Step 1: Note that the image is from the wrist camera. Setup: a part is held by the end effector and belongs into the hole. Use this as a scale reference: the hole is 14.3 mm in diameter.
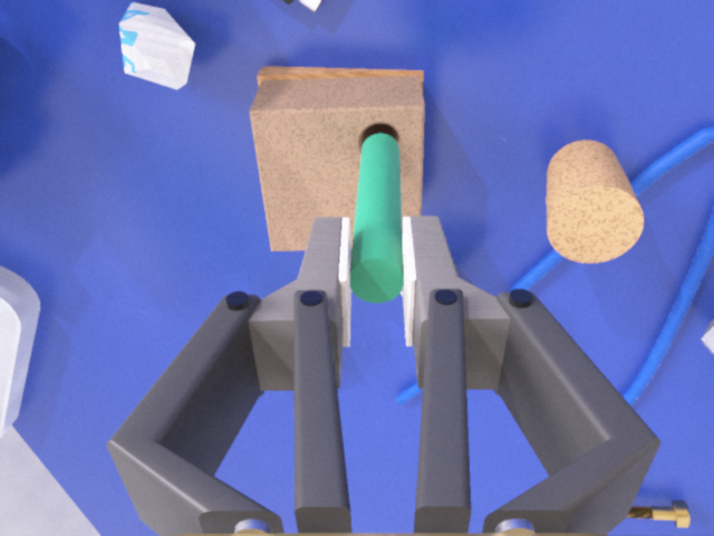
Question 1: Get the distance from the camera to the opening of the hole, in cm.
21.7 cm

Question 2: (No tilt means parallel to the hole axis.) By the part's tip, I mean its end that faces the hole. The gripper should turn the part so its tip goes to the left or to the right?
So the tip goes to the left.

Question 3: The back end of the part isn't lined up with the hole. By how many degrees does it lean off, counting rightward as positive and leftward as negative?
-2°

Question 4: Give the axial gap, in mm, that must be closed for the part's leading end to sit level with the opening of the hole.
4.4 mm

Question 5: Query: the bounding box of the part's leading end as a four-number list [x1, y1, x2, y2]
[361, 133, 399, 169]

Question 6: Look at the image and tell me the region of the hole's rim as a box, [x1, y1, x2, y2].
[360, 124, 400, 161]

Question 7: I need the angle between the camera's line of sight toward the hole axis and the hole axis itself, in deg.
25

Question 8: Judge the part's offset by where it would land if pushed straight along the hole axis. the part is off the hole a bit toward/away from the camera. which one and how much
away, 1.2 mm

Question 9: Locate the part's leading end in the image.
(380, 151)

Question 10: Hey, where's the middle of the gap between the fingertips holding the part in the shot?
(376, 250)

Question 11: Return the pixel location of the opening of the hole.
(380, 143)

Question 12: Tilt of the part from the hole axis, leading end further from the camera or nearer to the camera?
Further

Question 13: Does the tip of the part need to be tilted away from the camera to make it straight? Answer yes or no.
no

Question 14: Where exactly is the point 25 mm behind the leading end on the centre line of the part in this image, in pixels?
(379, 183)

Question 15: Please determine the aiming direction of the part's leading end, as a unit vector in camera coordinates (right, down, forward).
[0.04, -0.58, 0.81]

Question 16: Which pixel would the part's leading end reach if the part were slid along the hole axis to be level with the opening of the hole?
(380, 146)
